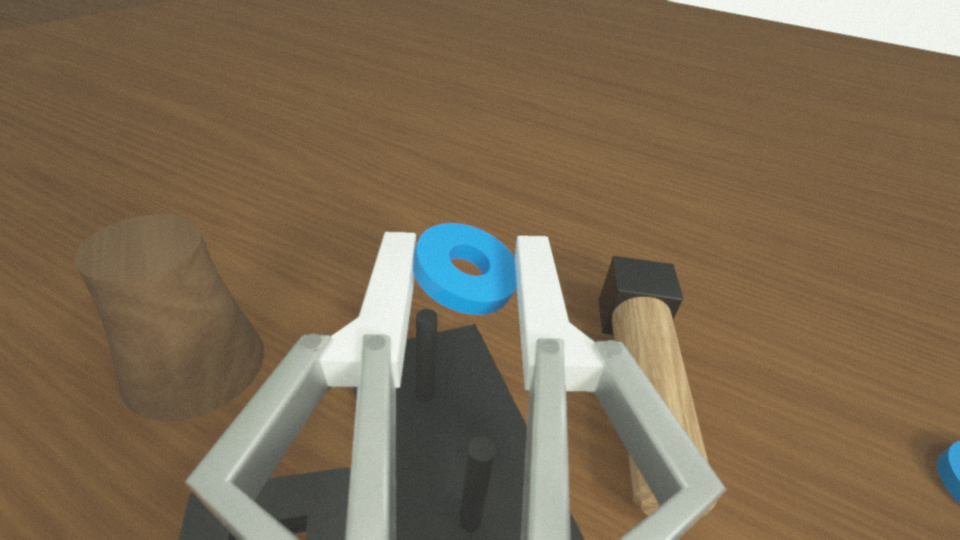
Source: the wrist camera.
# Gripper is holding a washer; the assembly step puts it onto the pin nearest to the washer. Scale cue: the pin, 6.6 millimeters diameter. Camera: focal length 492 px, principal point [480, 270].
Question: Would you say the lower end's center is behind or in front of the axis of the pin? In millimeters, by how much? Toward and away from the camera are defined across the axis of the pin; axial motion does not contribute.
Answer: 10 mm behind
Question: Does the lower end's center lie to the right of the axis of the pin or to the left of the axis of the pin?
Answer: right
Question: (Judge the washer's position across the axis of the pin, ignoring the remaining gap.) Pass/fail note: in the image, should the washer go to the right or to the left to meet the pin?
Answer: To the left
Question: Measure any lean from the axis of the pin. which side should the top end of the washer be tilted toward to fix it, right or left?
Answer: left
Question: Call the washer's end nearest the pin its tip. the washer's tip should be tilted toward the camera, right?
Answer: yes
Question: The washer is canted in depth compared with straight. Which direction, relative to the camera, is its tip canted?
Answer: Away from the camera
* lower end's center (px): [463, 273]
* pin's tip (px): [426, 316]
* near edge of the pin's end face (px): [426, 324]
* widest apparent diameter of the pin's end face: 22 px
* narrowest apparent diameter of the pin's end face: 15 px
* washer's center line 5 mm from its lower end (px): [468, 262]
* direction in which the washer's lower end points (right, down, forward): [-0.34, 0.68, 0.64]
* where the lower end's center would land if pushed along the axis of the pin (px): [461, 294]
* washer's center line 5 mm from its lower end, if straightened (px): [464, 261]
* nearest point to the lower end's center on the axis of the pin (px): [427, 294]
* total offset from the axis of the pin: 15 mm
